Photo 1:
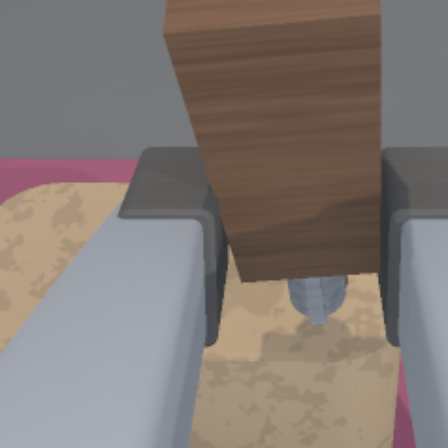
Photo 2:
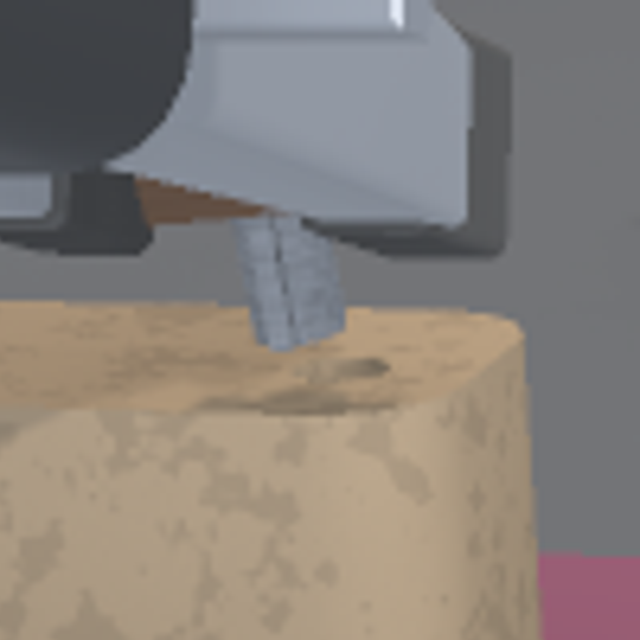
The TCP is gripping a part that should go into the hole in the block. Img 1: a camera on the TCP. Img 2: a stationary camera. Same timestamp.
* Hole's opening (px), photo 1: x=320, y=279
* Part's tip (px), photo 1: x=318, y=296
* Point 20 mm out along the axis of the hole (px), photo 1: x=321, y=165
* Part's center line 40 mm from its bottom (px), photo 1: x=282, y=47
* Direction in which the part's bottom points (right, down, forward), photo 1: [0.10, 0.72, 0.68]
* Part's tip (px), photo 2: x=301, y=332
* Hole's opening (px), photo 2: x=341, y=368
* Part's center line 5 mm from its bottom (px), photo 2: x=289, y=270
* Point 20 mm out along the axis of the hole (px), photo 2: x=324, y=114
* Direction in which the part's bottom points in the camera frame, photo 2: [0.21, 0.96, 0.18]
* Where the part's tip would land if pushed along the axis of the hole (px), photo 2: x=305, y=392
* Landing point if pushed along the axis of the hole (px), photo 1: x=317, y=321
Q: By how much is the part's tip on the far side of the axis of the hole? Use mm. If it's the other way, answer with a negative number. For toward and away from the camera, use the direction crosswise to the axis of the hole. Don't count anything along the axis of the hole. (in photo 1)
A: -7.5
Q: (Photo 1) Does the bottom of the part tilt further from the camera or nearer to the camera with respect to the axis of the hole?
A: Further
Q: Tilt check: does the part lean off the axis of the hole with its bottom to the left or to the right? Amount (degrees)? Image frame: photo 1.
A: Right, 5.7 degrees
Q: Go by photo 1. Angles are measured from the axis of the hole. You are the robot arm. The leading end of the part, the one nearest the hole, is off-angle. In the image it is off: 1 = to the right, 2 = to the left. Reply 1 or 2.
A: 1
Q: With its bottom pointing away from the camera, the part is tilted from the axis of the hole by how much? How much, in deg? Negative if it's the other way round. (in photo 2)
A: 2.1
